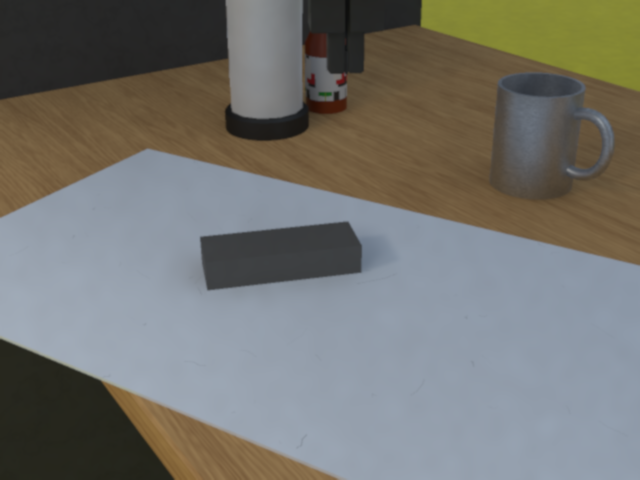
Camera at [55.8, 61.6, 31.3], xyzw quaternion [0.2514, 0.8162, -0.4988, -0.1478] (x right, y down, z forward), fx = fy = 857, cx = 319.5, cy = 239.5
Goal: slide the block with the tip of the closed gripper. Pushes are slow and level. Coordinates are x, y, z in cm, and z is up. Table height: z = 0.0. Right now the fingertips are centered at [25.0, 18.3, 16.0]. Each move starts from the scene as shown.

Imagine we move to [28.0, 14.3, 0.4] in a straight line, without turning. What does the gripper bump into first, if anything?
The block

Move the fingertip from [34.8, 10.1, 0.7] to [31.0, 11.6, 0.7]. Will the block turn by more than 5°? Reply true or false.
false

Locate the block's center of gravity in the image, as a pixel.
[280, 254]

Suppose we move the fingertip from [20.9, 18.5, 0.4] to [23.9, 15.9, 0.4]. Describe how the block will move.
It slides along with almost no turn.

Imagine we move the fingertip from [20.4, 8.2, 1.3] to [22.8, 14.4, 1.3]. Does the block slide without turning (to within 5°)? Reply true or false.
false

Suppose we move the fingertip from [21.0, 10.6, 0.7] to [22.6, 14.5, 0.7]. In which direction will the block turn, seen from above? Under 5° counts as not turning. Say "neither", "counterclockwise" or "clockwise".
clockwise
